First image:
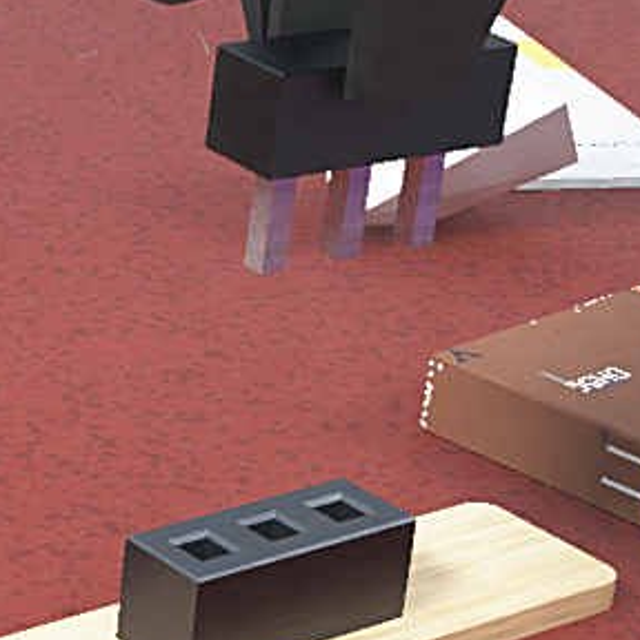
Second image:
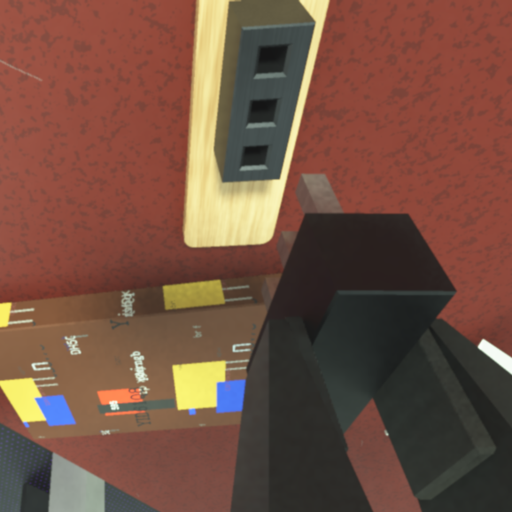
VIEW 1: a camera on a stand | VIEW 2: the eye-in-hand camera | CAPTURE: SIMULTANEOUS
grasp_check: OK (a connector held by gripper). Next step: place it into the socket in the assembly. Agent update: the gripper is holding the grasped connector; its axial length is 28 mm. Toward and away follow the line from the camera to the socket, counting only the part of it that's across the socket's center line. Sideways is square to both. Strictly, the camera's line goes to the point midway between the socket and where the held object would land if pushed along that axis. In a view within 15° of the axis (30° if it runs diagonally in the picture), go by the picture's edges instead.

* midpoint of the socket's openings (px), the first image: x=273, y=525
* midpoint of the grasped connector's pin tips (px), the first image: x=339, y=254
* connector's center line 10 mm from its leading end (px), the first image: x=350, y=180
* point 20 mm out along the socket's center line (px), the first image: x=290, y=389
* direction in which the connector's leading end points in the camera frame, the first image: [-0.06, 0.89, 0.44]
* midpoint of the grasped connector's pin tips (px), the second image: x=289, y=238
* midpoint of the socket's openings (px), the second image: x=263, y=113
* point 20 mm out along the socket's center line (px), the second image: x=285, y=164
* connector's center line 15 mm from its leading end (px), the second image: x=313, y=306
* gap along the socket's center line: 40.1 mm
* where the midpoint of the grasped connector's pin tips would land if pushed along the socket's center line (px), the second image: x=244, y=120
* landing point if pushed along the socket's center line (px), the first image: x=302, y=535
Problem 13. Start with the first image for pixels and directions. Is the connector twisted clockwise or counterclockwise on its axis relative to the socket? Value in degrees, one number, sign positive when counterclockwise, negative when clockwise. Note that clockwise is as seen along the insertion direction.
-3.8
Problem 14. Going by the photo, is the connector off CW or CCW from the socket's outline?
It's off 3.8° CW.
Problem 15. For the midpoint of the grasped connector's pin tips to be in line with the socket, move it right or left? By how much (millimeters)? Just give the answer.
3.9 mm left
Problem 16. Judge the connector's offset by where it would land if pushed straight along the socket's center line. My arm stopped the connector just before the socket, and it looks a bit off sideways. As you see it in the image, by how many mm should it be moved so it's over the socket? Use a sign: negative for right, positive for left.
+3.9 mm
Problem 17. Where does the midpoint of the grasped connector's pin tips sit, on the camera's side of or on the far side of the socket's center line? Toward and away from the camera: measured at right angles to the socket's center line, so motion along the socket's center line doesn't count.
camera's side
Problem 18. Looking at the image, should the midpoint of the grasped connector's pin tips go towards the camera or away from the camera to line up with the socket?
away
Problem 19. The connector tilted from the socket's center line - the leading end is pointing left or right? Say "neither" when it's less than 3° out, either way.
neither
